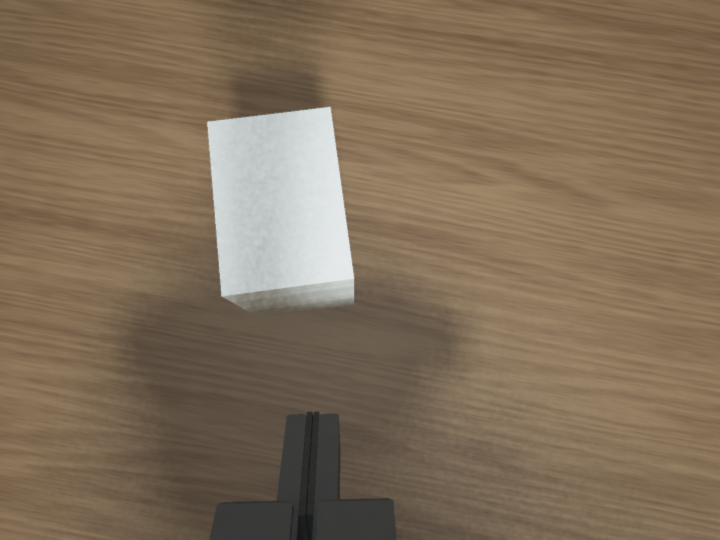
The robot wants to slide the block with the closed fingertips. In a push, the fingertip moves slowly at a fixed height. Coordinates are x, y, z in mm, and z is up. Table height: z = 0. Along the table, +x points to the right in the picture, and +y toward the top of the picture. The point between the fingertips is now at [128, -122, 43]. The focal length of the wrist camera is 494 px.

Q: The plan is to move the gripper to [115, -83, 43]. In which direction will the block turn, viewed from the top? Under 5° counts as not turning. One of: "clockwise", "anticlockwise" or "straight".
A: clockwise

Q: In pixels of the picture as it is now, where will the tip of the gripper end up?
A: [265, 270]

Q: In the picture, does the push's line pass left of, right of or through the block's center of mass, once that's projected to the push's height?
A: Left of it

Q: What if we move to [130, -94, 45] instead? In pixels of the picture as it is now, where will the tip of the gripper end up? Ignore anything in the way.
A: [322, 310]

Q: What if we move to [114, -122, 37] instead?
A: [257, 426]
